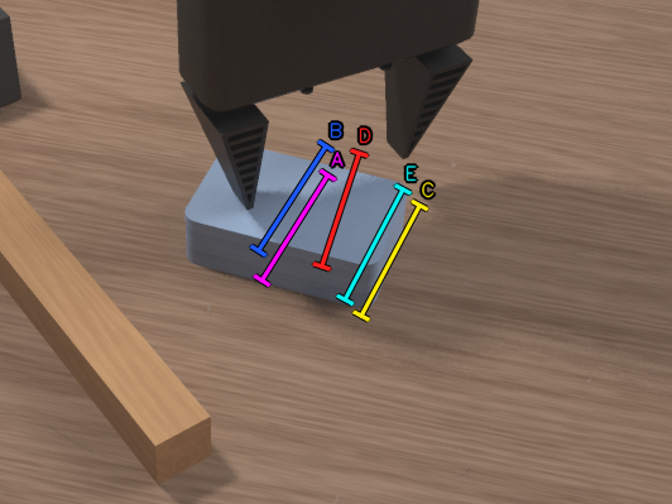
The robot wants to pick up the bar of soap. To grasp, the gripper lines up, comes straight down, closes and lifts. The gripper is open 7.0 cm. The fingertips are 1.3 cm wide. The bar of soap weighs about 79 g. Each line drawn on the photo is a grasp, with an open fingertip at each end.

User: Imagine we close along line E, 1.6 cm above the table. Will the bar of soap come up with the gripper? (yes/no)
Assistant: yes
